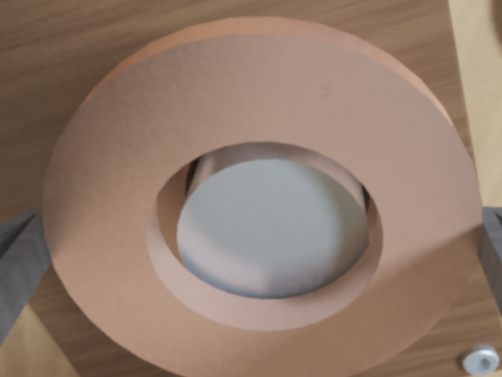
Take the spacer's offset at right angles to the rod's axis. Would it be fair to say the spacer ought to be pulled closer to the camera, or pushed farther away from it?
pushed
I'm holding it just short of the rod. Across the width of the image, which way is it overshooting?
To the left.
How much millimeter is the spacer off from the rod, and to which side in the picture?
1 mm to the left
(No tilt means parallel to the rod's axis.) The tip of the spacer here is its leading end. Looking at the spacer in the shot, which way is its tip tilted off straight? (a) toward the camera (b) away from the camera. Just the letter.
a
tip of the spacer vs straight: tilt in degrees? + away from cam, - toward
-2°
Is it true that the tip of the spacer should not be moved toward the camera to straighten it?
Yes
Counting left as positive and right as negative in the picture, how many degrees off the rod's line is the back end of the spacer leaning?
-2°
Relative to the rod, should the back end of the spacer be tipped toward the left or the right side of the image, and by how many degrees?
Toward the left side, 2 degrees
